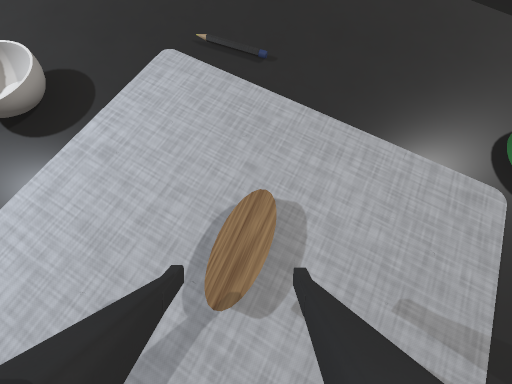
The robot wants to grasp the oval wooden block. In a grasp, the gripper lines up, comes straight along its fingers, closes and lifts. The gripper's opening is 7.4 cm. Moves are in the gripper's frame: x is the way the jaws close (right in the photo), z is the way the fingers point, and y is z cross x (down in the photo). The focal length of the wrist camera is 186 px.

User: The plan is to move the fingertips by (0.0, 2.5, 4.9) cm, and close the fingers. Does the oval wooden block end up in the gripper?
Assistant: Yes.

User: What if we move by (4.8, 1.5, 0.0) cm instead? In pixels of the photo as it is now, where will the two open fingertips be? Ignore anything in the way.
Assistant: (253, 295) and (360, 297)

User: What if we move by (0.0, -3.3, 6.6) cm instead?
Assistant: (208, 207) and (281, 208)

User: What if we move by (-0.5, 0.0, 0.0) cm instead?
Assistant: (176, 274) and (285, 276)

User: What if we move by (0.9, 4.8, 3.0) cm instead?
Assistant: (209, 307) and (294, 308)

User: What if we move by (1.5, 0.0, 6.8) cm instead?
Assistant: (223, 238) and (294, 239)

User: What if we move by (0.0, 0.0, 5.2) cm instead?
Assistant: (204, 244) and (282, 245)

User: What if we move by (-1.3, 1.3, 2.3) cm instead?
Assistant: (179, 273) and (270, 275)

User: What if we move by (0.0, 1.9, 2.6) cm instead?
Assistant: (196, 278) and (285, 279)
